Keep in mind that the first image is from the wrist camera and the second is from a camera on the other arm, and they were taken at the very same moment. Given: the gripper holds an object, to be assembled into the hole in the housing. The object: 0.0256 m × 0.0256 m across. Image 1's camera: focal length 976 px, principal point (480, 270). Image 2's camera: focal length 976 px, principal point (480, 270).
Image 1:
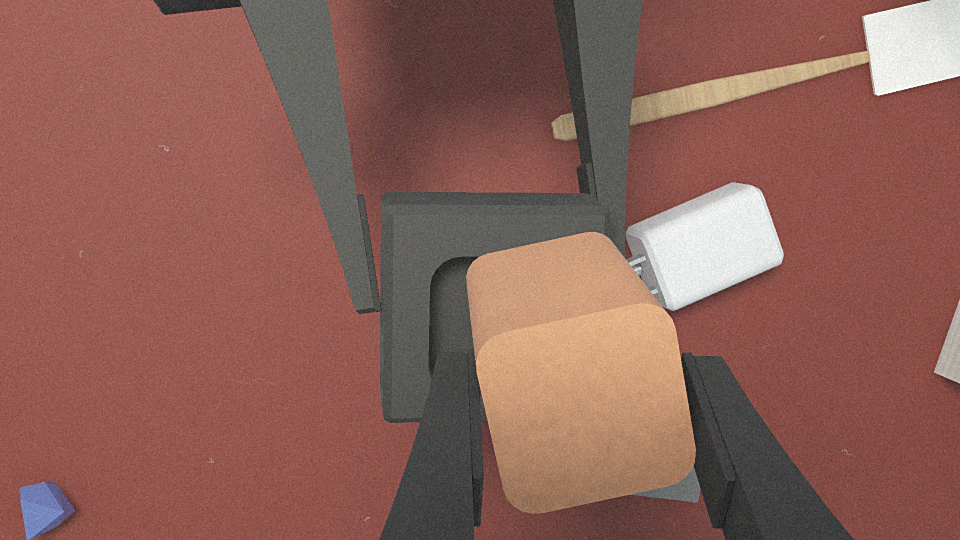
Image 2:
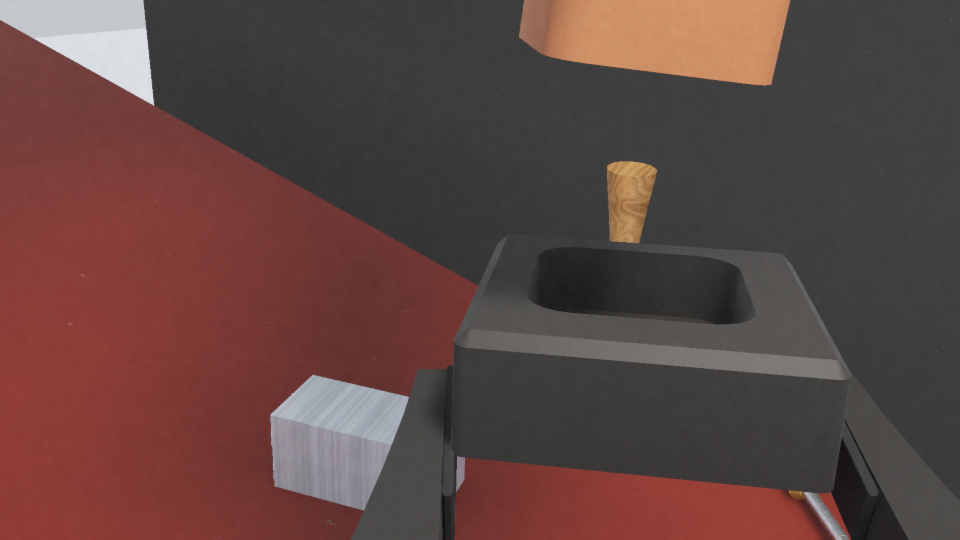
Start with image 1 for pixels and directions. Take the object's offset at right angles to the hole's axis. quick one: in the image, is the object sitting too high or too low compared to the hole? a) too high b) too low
a
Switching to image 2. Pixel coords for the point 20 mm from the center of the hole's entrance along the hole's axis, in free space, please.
(651, 136)
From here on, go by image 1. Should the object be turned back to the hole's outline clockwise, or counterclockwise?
clockwise
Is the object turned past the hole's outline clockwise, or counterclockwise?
counterclockwise
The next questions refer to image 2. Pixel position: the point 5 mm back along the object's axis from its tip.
(644, 14)
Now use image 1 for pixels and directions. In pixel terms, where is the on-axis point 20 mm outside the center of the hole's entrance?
(519, 360)
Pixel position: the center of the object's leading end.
(551, 315)
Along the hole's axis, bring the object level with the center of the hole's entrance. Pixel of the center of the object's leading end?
(518, 269)
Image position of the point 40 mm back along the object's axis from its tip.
(586, 407)
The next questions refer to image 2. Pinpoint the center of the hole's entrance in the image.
(638, 281)
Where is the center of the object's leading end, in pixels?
(636, 58)
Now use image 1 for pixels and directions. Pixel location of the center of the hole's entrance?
(501, 326)
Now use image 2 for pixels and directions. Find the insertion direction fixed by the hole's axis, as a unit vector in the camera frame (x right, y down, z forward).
[-0.03, 0.95, 0.31]
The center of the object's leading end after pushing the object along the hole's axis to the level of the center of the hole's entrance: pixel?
(616, 309)
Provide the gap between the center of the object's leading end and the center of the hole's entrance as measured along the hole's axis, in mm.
31.0 mm
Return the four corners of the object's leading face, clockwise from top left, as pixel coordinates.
(514, 33), (707, 58), (784, 88), (546, 58)
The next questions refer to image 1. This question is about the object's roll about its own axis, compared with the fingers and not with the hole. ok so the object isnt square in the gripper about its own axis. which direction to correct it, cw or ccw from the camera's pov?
cw
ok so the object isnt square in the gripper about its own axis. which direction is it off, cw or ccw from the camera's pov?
ccw
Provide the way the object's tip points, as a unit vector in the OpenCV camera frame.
[-0.04, -0.25, 0.97]
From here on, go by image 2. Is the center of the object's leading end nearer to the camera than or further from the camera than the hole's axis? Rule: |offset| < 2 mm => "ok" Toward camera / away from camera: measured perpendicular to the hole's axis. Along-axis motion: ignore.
nearer
